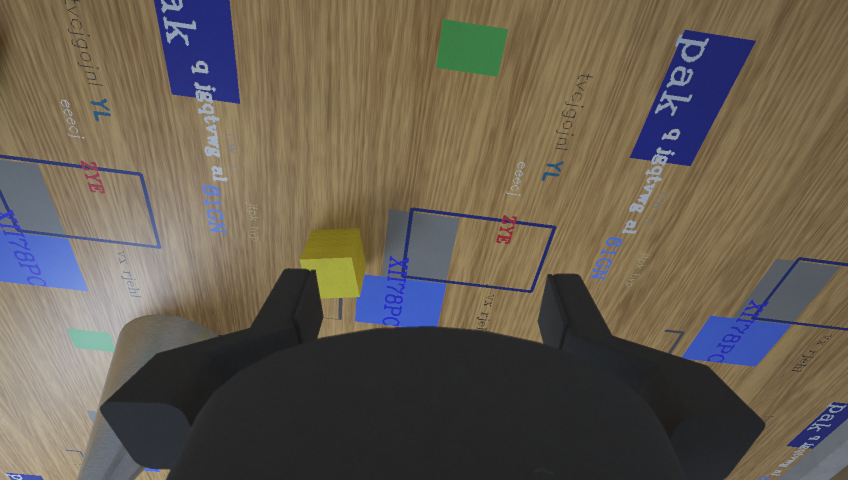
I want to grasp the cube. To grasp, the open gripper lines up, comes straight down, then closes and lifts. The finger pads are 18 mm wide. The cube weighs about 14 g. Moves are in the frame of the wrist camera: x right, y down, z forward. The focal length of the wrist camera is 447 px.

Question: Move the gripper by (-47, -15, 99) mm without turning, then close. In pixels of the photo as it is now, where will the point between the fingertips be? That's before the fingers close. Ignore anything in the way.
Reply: (333, 241)

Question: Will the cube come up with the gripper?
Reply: Yes
